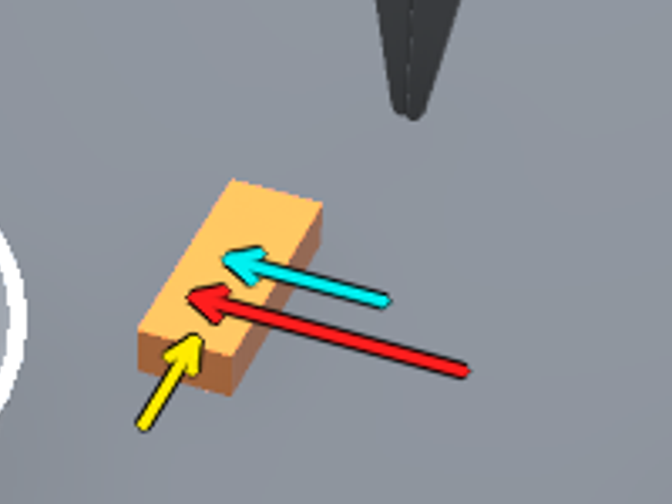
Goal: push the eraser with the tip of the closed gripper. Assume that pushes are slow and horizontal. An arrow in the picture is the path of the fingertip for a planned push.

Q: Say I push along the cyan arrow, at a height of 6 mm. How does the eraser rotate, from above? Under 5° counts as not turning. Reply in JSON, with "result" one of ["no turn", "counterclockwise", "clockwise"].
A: {"result": "counterclockwise"}
